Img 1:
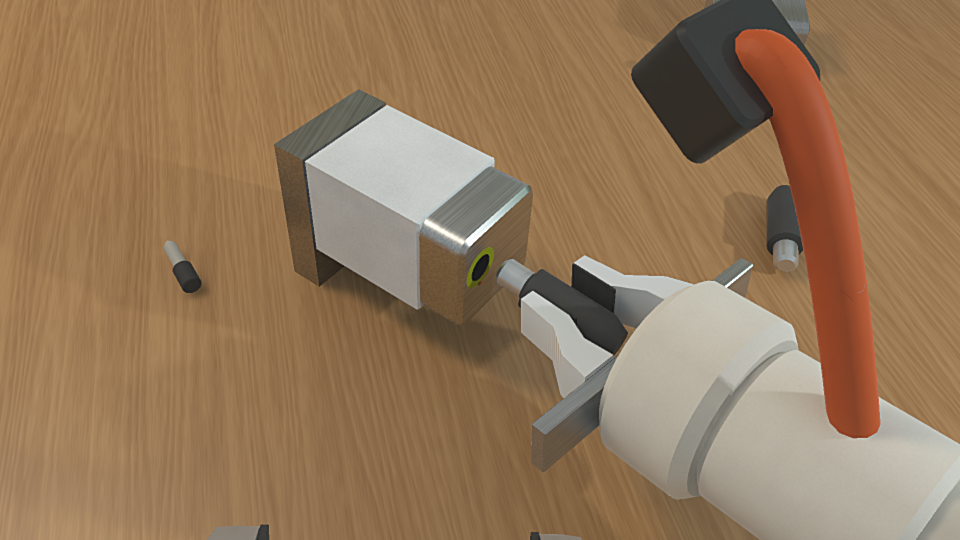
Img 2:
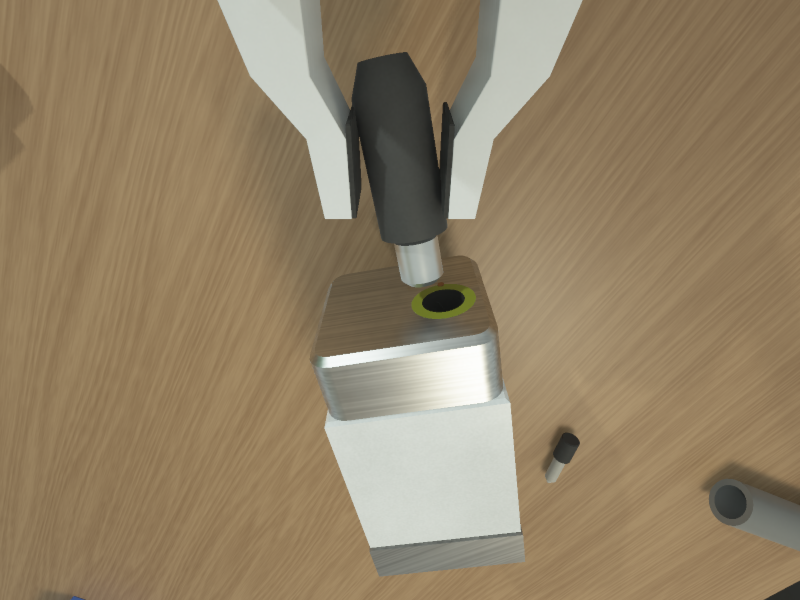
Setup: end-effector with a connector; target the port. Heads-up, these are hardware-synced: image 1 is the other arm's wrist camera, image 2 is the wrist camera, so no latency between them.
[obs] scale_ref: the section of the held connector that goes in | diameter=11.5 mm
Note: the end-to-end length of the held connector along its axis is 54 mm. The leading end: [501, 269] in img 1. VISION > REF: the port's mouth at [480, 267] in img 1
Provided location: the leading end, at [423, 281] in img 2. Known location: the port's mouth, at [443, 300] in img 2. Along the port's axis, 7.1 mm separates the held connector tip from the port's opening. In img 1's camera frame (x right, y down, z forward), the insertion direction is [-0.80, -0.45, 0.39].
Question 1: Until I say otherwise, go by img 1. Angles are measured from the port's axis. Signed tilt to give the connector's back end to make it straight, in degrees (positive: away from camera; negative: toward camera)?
-5°
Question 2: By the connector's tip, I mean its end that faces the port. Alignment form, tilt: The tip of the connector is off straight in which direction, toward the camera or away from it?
The tip is off straight by 5° toward the camera.
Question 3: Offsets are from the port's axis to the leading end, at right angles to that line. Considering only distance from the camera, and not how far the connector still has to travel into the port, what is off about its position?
It is too far from the camera
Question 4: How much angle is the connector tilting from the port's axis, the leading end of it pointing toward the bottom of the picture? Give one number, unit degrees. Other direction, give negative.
-4
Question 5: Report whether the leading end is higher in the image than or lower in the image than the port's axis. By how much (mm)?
3.5 mm higher
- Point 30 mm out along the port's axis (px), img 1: [544, 303]
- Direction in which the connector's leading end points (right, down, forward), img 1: [-0.80, -0.52, 0.31]
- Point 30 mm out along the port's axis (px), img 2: [426, 196]
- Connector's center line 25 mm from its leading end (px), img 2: [406, 189]
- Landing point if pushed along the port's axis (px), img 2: [427, 303]
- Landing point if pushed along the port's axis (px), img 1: [487, 261]
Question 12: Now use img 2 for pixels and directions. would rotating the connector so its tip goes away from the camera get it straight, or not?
yes
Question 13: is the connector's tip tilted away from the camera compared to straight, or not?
no
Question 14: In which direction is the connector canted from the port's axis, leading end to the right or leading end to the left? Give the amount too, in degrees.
0 degrees
